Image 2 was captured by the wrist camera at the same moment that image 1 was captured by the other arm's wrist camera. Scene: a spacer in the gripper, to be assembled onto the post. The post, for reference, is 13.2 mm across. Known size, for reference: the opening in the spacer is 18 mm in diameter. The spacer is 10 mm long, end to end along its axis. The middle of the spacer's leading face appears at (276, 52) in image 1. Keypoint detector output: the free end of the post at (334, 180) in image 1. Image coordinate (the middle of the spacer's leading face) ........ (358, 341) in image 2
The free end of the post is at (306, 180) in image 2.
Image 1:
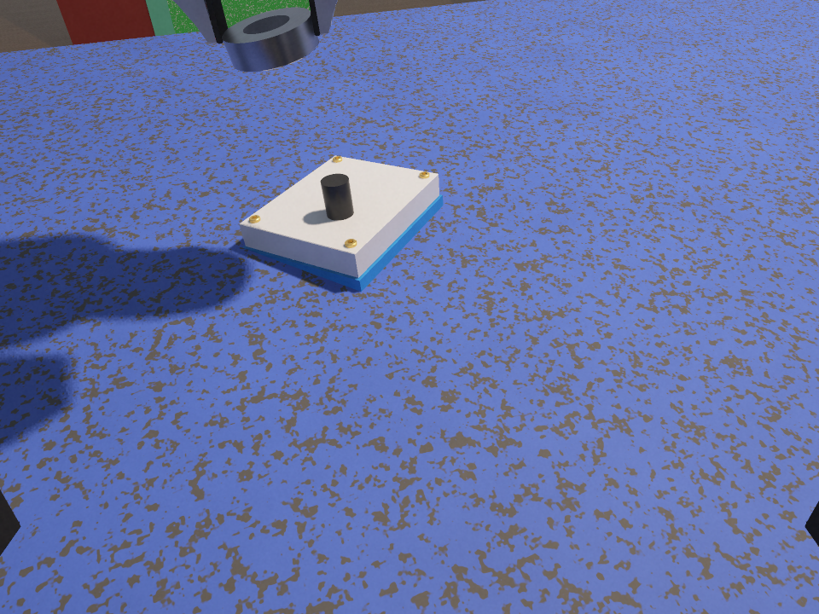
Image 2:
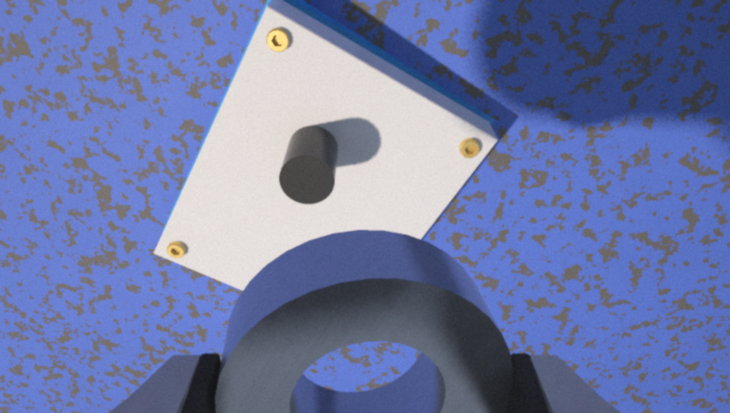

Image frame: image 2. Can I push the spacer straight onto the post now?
No. Tilt the spacer's tail end 6° left and 6° away from the camera, pivoting on its leading end. Move the spacer 11.8 mm left and 8.9 mm away from the camera. Then guide it straight on.
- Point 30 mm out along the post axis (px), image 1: (323, 115)
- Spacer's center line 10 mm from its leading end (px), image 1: (266, 25)
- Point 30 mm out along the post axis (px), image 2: (291, 257)
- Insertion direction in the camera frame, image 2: [0.00, -0.52, 0.85]
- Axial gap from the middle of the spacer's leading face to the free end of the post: 58.3 mm
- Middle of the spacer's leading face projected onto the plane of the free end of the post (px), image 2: (361, 152)
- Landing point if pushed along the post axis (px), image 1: (305, 189)
